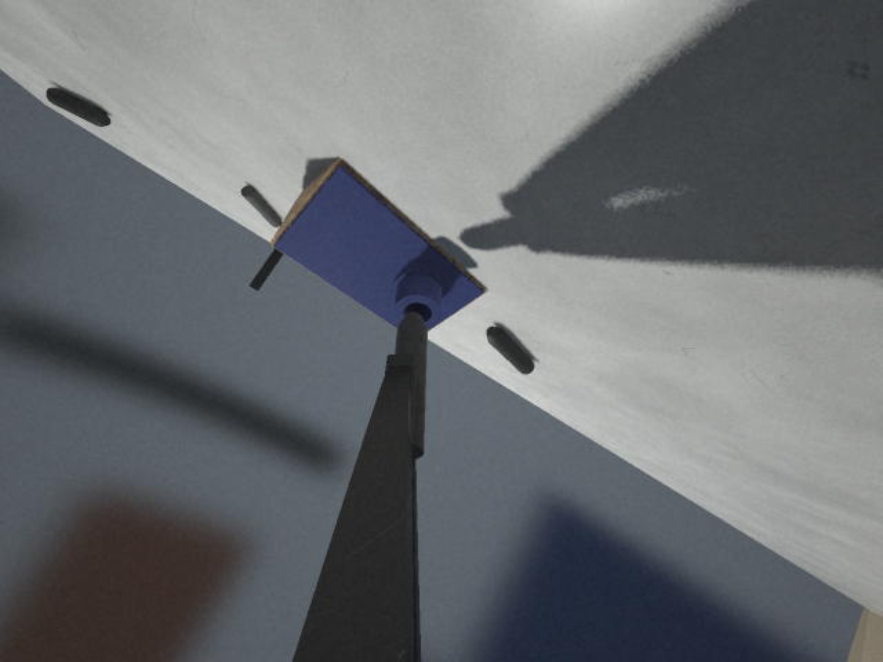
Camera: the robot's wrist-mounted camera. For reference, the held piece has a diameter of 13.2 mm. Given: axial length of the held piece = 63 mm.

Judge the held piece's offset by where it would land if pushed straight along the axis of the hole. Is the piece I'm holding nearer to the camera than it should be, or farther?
It's nearer than it should be.
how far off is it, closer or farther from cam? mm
closer, 5.8 mm
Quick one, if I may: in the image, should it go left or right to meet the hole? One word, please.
right
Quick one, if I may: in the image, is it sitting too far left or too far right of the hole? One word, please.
left
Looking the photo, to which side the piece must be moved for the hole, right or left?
Right
